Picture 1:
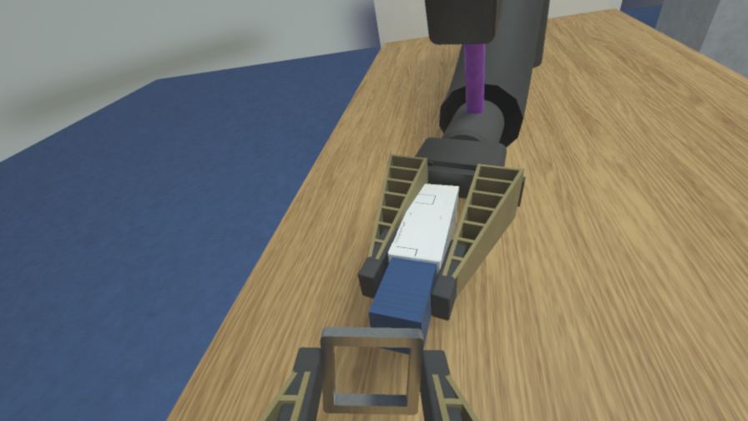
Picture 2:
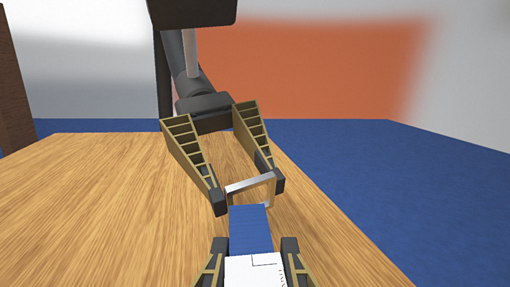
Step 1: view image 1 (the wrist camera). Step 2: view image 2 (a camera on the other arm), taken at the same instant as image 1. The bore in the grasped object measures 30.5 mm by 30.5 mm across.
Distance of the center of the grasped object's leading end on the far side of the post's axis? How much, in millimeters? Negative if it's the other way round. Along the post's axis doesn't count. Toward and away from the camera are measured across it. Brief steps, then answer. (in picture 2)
Picture 2: leading end at (252, 201), post at (246, 217)
Picture 1: leading end at (371, 366), post at (395, 335)
Let g be the gap along the axis, d the offset away from picture 2's camera, and s the offset to the right in picture 2
s ≈ 5.8 mm
In picture 2 it looks 11.4 mm out along the axis: 0.72 g - 0.7 d + 0.02 s = 11.4
In picture 1 it looks 15.0 mm out along the axis: 0.81 g + 0.58 d + 0.08 s = 15.0
Solving: g = 17.0 mm, d = 1.3 mm
So: 1.3
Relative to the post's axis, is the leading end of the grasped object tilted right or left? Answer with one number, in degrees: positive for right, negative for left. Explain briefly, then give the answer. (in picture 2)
Leading end at (252, 201)
10 mm back along its center line: (247, 191)
If it were straight, that would be at (251, 192)
The difference has a component of 3.7 px left
At about 1.26 px/mm, that's 3.7 / 1.26 = 2.9 mm
Its tail end leans asin(2.9 / 10) = 17° that way, so its leading end points right
So: 17
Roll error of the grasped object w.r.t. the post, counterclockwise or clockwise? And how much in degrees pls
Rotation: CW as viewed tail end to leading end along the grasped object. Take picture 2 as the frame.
4° clockwise
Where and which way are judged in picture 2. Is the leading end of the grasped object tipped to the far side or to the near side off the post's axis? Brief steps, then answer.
Leading end at (252, 201)
10 mm back along its center line: (247, 191)
If it were straight, that would be at (251, 192)
The difference has a component of 2.3 px to the near side
At about 0.99 px/mm, that's 2.3 / 0.99 = 2.3 mm
Its tail end leans asin(2.3 / 10) = 13° that way, so its leading end points to the far side
So: far side
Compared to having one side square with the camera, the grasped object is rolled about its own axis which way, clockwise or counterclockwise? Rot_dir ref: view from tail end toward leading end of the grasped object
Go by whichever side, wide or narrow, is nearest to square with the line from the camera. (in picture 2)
counterclockwise
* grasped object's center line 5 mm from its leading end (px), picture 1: (371, 376)
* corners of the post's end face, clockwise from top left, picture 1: (368, 311), (421, 322), (421, 357), (372, 346)
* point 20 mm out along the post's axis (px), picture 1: (382, 375)
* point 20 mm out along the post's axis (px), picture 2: (244, 198)
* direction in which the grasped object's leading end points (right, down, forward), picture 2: [0.41, 0.60, -0.69]
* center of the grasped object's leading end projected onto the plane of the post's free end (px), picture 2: (255, 217)
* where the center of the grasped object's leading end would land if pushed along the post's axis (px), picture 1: (383, 333)
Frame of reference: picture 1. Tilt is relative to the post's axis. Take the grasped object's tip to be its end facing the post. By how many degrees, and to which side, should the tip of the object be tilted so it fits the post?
14° to the right
